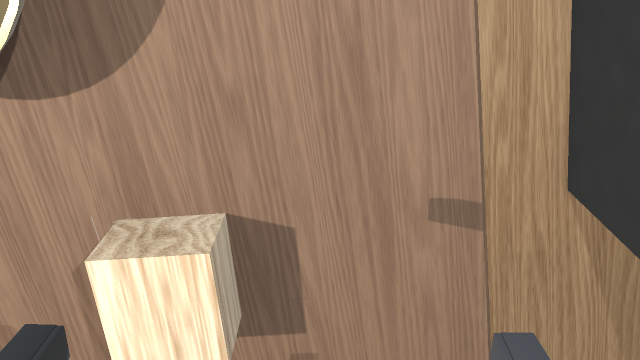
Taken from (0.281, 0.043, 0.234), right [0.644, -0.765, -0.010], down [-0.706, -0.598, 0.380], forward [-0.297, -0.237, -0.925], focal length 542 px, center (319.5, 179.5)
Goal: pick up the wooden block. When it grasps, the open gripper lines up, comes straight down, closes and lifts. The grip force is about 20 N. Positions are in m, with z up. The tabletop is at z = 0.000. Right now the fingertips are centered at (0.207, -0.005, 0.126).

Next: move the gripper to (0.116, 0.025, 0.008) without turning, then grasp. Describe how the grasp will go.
It's held firmly, and lifts cleanly.
